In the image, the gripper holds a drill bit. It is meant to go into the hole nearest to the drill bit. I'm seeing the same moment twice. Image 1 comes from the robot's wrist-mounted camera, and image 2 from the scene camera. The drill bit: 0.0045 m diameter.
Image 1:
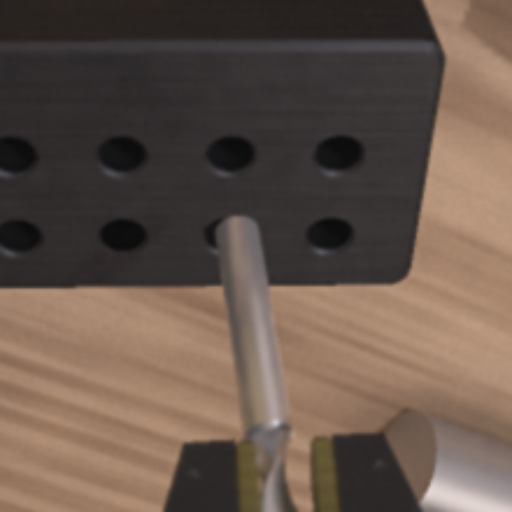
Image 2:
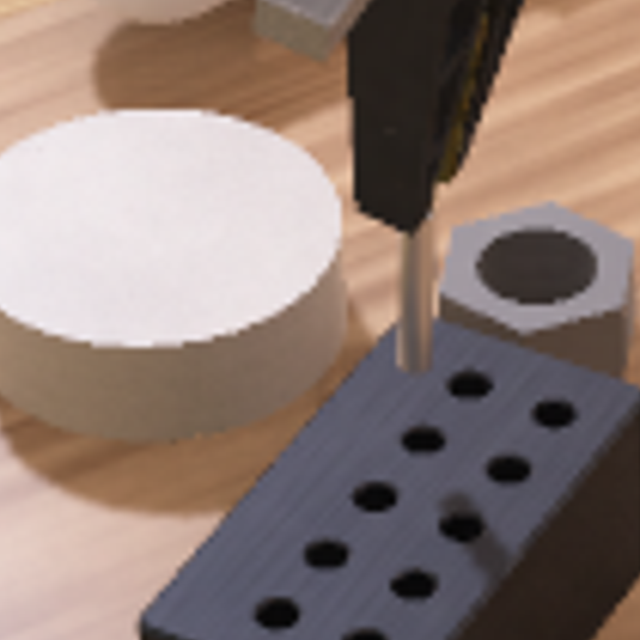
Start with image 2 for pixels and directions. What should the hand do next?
Swing the drill bit's tail end 3.1° left, pivoting on its leading end. Shift the drill bit 0.6 mm right. Then guide it straight in.
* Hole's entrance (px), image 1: (230, 156)
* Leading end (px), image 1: (236, 228)
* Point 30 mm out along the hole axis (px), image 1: (252, 372)
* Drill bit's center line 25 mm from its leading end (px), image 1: (269, 443)
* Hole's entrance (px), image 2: (423, 439)
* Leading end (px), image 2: (414, 366)
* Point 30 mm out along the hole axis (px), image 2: (414, 255)
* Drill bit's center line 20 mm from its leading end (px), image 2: (416, 239)
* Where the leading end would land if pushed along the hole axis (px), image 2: (418, 439)
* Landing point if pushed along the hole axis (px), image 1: (229, 152)
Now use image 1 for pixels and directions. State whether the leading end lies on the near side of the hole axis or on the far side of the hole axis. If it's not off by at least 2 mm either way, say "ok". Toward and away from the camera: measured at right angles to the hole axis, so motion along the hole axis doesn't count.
ok
